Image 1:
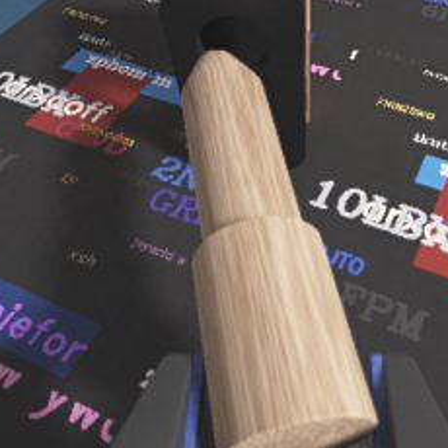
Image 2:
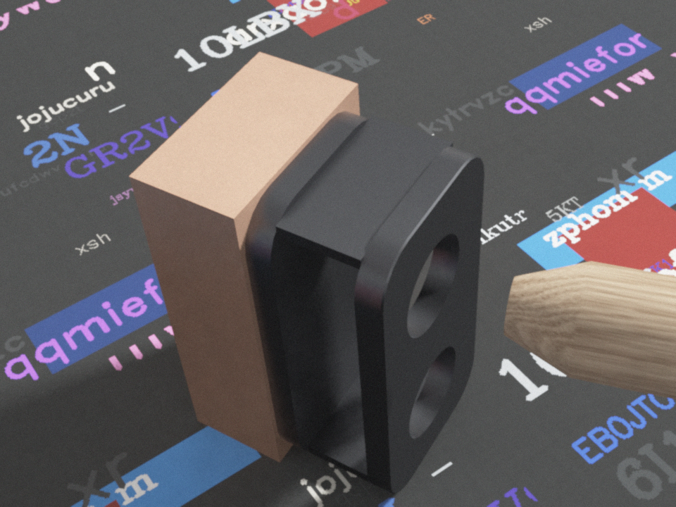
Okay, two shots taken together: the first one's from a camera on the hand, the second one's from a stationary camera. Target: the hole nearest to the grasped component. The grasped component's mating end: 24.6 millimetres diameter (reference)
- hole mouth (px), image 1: (233, 48)
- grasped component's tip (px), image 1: (216, 67)
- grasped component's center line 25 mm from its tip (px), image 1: (228, 120)
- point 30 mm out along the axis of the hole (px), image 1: (225, 107)
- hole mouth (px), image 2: (434, 286)
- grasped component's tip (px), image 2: (509, 305)
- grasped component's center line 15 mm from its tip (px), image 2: (581, 319)
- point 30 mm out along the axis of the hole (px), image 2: (559, 336)
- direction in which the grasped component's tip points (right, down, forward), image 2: [-0.95, -0.18, 0.25]
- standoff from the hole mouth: 19.4 mm
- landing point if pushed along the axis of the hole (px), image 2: (428, 273)
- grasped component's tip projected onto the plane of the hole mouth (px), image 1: (222, 30)

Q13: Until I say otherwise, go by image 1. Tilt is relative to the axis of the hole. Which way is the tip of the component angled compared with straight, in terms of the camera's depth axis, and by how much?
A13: Away from the camera, 4°

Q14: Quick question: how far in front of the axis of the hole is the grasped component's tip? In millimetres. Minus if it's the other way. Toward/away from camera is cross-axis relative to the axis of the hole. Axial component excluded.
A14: 6.1

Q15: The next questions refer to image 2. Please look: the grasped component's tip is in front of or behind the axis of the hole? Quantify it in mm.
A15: 7.2 mm in front

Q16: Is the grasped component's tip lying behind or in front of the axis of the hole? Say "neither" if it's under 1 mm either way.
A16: in front
